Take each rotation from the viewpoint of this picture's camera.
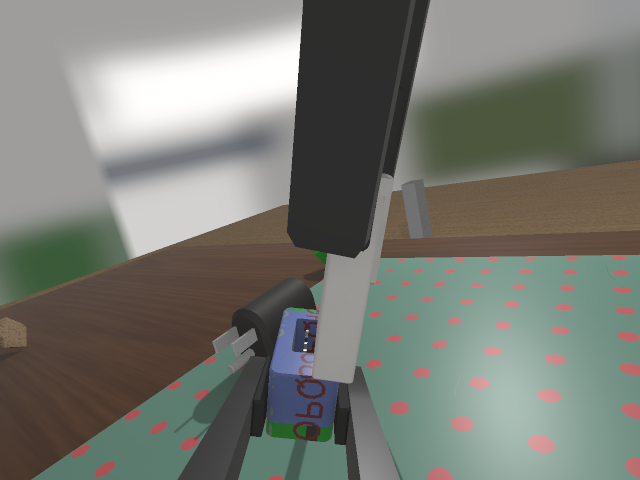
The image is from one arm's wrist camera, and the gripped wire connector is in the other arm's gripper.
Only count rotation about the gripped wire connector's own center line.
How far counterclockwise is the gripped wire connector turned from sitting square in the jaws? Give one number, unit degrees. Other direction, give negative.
12
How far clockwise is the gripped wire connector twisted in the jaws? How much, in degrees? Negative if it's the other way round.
-12
